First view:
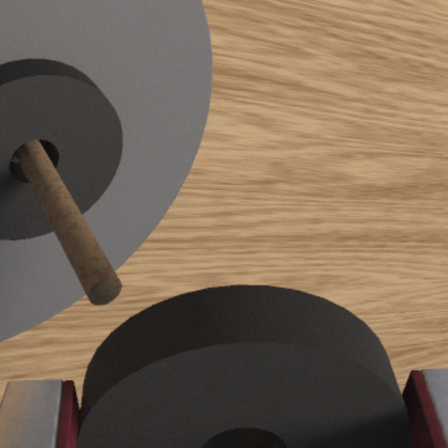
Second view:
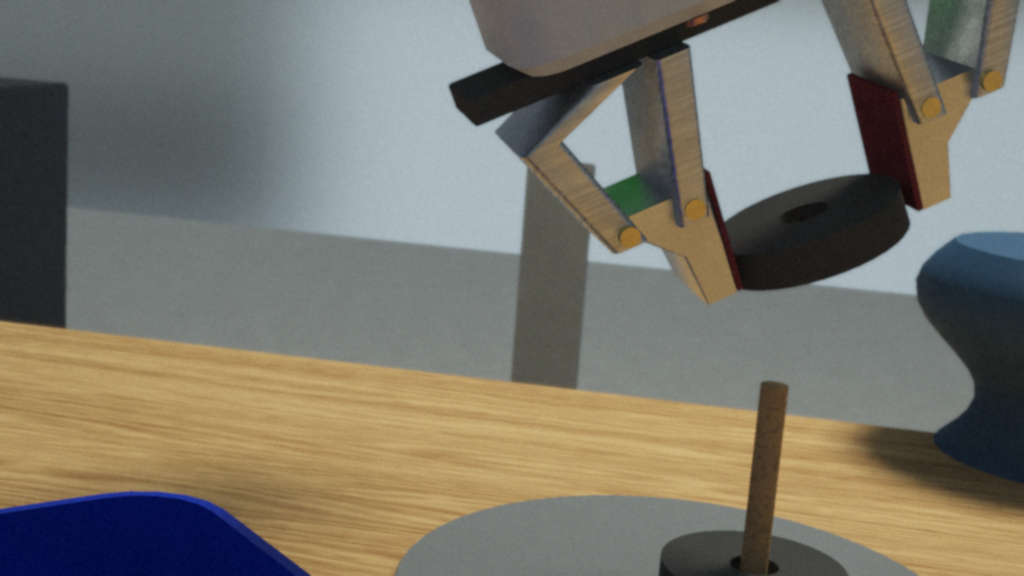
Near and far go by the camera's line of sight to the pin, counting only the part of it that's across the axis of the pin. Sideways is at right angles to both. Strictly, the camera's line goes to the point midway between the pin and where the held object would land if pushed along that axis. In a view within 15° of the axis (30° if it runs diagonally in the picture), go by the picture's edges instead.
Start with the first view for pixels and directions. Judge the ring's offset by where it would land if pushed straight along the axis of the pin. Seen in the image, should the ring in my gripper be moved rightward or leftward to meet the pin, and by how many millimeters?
Leftward, 9 mm
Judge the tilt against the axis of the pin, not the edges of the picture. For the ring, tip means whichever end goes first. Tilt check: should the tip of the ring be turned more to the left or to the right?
left
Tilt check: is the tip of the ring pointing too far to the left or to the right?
right
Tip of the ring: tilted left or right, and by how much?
Right by 24°
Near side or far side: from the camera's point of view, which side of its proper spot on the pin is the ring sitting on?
Near side
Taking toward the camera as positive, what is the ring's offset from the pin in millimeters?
2 mm
